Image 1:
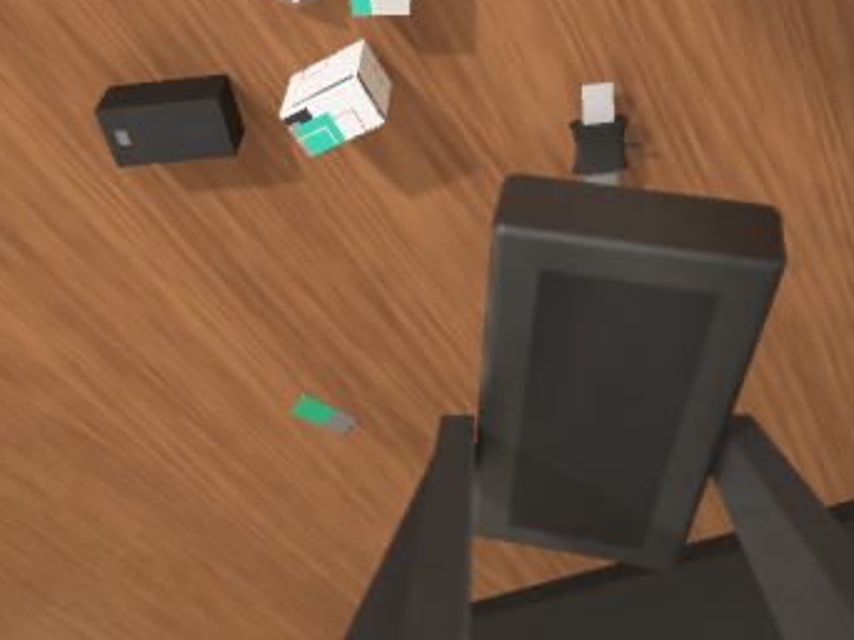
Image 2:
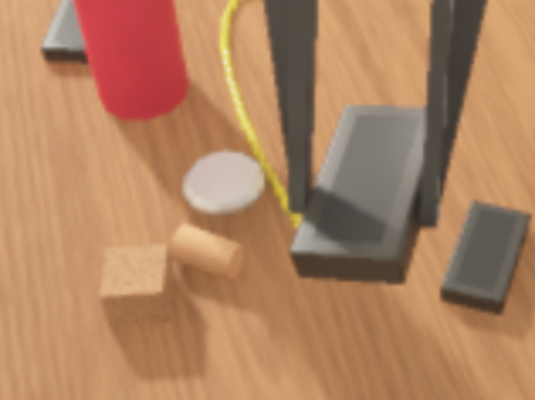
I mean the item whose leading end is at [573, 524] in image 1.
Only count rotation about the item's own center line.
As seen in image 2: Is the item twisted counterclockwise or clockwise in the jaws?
Counterclockwise
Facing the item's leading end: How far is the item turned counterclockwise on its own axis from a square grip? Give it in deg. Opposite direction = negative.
9.3
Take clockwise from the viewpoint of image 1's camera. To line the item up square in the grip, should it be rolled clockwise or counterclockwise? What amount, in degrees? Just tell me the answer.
Counterclockwise, 9.3°
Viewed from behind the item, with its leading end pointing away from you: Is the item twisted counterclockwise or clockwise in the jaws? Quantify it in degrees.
Clockwise, 9.3°
